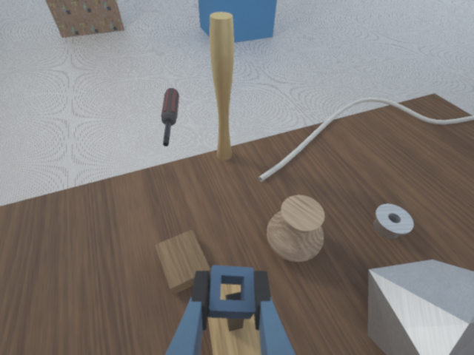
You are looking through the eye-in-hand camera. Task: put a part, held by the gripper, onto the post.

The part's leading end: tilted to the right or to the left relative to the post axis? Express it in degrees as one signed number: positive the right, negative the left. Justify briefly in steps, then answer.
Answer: Leading end at [229, 295]
10 mm back along its center line: [232, 288]
If it were straight, that would be at [229, 288]
The difference has a component of 3.0 px to the right
At about 2.1 px/mm, that's 3.0 / 2.1 = 1.4 mm
Its back end leans asin(1.4 / 10) = 8° that way, so its leading end points to the left
Answer: -8
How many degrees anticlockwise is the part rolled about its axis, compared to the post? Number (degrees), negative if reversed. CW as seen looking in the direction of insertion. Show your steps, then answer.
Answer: Across its leading end, its midline runs from [208, 294] to [250, 296]
Matched to the post, that would run from [208, 299] to [249, 292]
So it's rolled about 12° clockwise
Answer: -12
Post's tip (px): [235, 301]
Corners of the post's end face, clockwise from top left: [227, 295], [240, 293], [243, 306], [230, 309]
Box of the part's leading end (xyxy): [207, 274, 251, 319]
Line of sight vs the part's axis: 21°
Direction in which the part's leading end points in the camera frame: [-0.16, 0.68, 0.71]
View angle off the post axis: 17°
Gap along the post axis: 10.3 mm
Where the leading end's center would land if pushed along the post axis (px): [229, 302]
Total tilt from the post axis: 8°
